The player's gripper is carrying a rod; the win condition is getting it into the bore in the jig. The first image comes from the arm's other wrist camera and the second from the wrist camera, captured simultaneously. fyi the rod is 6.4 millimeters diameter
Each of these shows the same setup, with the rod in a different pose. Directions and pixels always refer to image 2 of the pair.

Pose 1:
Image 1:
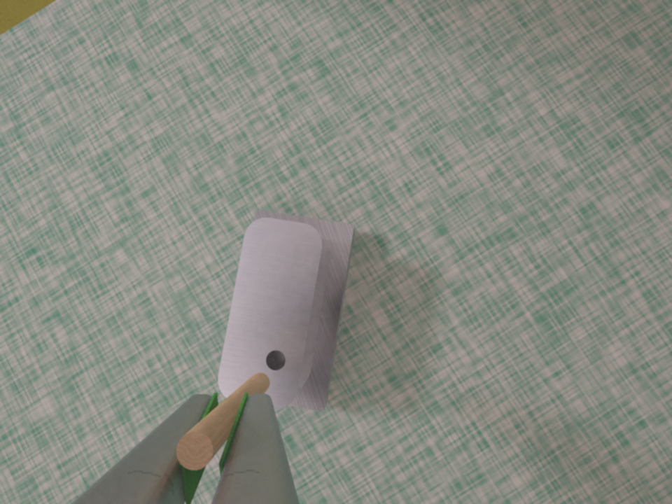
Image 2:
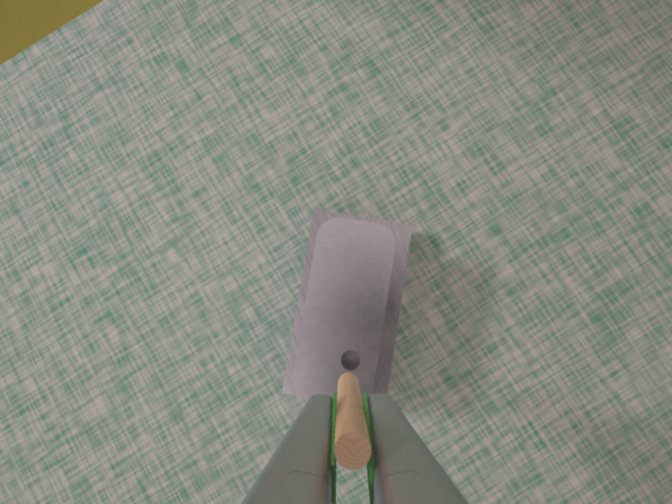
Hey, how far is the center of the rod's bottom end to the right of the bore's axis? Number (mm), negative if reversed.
0
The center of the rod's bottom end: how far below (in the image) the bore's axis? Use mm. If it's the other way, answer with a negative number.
3
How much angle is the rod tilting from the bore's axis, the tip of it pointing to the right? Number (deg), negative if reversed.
-3
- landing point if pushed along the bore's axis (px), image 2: [350, 369]

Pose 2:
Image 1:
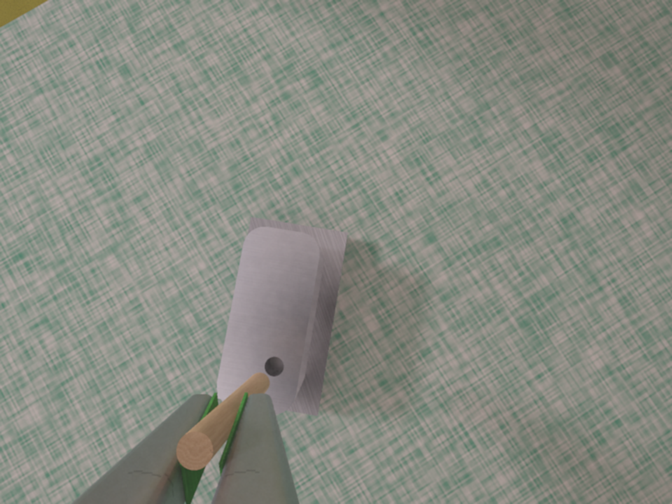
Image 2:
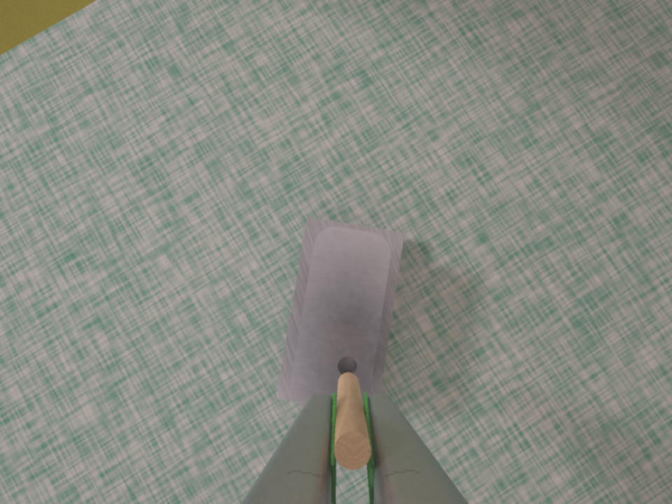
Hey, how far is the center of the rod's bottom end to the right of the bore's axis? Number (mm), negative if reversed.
0
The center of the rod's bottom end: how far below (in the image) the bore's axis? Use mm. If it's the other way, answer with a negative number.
0
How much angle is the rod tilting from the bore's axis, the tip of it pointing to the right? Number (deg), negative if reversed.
0
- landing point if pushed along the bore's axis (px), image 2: [347, 367]

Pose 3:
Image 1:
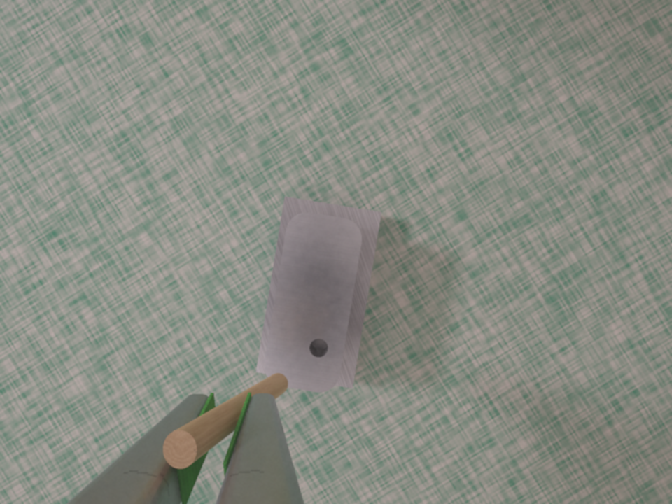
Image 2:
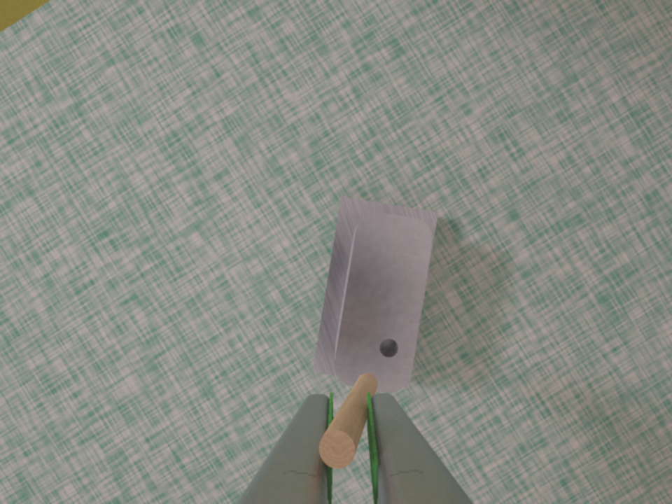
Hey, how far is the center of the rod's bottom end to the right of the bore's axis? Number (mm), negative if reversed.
-10
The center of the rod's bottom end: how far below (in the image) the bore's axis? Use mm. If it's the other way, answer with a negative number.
3
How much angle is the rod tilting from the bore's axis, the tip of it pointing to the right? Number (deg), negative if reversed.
9
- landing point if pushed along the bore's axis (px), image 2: [362, 355]

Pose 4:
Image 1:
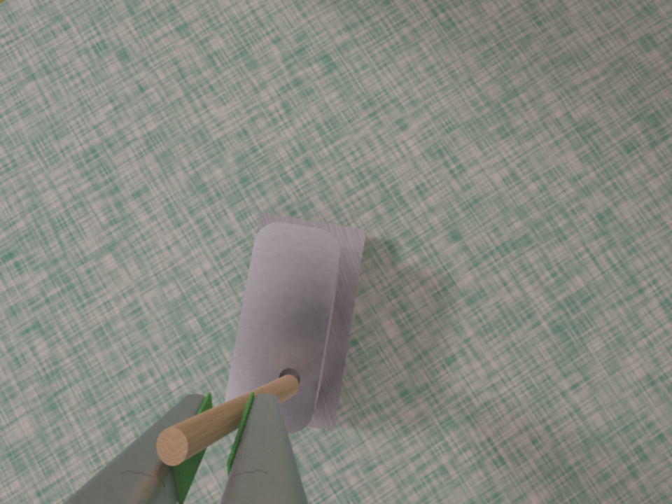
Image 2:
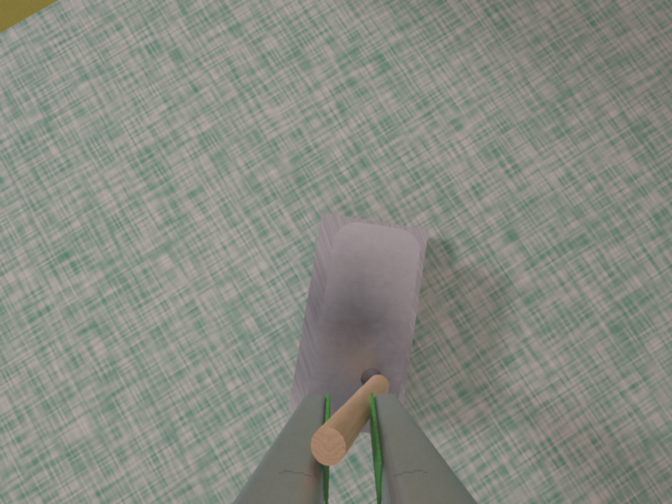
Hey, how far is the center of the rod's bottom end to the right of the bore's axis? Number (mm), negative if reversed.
1
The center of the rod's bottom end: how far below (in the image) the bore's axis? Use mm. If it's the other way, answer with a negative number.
0
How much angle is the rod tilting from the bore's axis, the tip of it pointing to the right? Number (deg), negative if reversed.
14
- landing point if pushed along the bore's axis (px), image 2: [375, 378]

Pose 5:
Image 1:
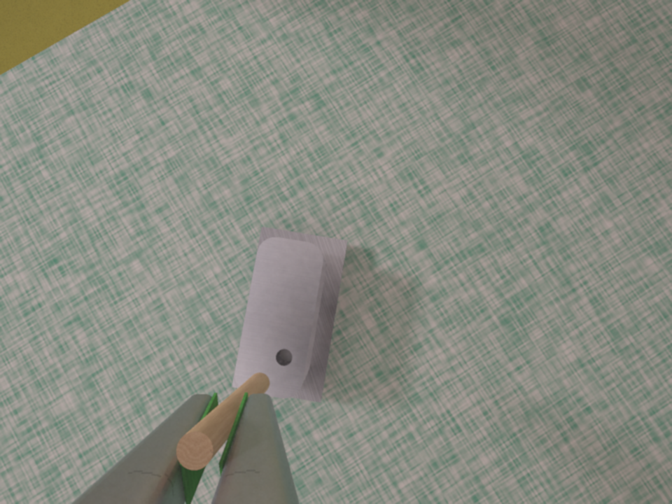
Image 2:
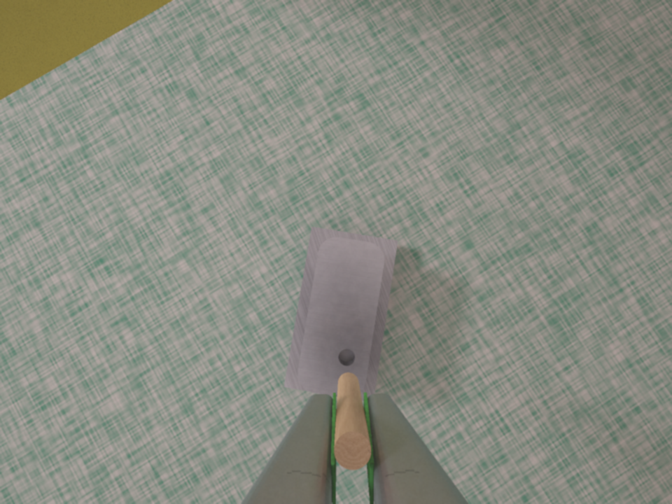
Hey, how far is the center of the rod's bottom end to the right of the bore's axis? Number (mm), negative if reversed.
0
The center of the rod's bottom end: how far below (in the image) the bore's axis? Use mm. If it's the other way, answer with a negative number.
0
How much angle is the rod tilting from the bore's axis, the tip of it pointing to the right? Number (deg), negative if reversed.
0
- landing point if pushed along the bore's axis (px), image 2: [346, 357]

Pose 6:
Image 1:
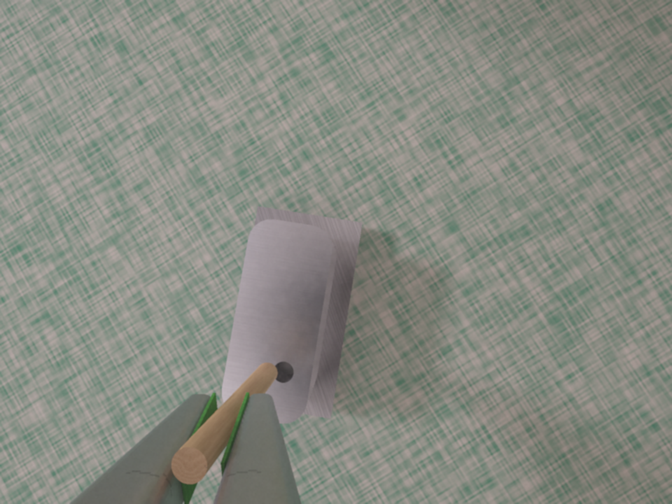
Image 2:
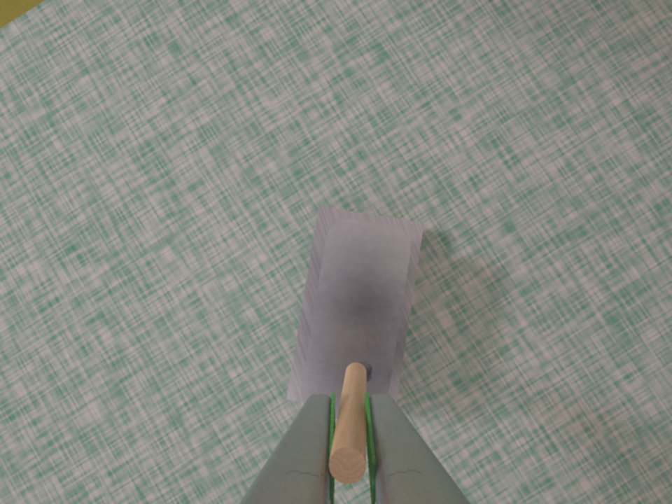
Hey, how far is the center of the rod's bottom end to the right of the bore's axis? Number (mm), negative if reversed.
-2
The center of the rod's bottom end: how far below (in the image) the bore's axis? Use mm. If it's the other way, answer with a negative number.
-3
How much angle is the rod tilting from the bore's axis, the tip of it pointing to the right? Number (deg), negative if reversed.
2
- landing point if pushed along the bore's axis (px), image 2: [355, 362]
